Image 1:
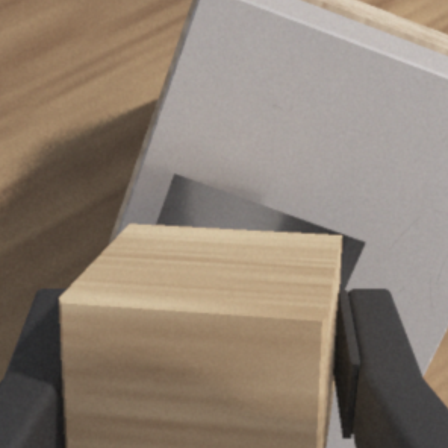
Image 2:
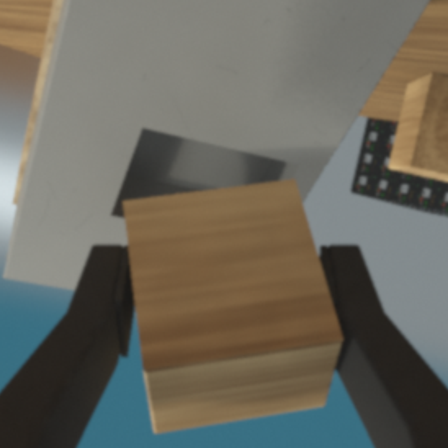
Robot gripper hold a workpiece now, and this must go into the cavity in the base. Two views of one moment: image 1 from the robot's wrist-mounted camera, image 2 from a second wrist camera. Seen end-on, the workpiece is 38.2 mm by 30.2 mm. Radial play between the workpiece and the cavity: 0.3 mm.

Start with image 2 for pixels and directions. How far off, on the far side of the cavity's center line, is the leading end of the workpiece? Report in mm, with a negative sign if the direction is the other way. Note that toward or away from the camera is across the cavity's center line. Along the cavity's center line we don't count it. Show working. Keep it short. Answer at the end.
Image 2: leading end at (210, 229), cavity at (202, 190)
Image 1: leading end at (233, 308), cavity at (242, 278)
Let g be the gap along the axis, d the offset away from image 2's camera, and s the offset to the right in image 2
s ≈ 1.5 mm
In image 2 it looks 9.1 mm out along the axis: 0.72 g + 0.69 d = 9.1
In image 1 it looks 5.6 mm out along the axis: 0.39 g - 0.92 d + 0.03 s = 5.6
Solving: g = 13.1 mm, d = -0.5 mm
So: -0.5
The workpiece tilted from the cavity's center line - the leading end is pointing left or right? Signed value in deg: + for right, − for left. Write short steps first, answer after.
Leading end at (210, 229)
30 mm back along its center line: (232, 341)
If it were straight, that would be at (214, 337)
The difference has a component of 18.2 px right
At about 4.75 px/mm, that's 18.2 / 4.75 = 3.8 mm
Its rear end leans asin(3.8 / 30) = 7° that way, so its leading end points left
So: -7
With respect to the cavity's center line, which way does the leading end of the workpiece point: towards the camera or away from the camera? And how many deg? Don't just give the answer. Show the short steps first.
Leading end at (210, 229)
30 mm back along its center line: (232, 341)
If it were straight, that would be at (214, 337)
The difference has a component of 5.9 px away from the camera
At about 2.6 px/mm, that's 5.9 / 2.6 = 2.3 mm
Its rear end leans asin(2.3 / 30) = 4° that way, so its leading end points towards the camera
So: towards, 4°
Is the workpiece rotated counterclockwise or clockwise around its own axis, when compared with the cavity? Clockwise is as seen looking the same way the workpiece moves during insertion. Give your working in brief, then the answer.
Across its leading end, its midline runs from (131, 240) to (287, 219)
Matched to the cavity, that would run from (133, 223) to (281, 235)
So it's rolled about 20° counterclockwise
So: counterclockwise
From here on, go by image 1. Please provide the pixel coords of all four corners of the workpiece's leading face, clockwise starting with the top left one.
(133, 226), (338, 237), (331, 389), (135, 374)
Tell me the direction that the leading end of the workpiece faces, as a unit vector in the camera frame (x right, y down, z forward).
[0.17, -0.30, 0.94]
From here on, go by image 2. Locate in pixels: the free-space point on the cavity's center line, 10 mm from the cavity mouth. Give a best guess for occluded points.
(203, 221)
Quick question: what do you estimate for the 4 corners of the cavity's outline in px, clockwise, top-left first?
(142, 127), (299, 164), (253, 244), (110, 215)
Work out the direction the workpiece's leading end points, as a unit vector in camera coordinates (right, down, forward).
[-0.17, -0.79, 0.59]
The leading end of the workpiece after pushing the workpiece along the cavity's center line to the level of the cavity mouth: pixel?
(208, 189)
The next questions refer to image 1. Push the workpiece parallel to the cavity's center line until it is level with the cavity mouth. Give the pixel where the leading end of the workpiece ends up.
(234, 280)
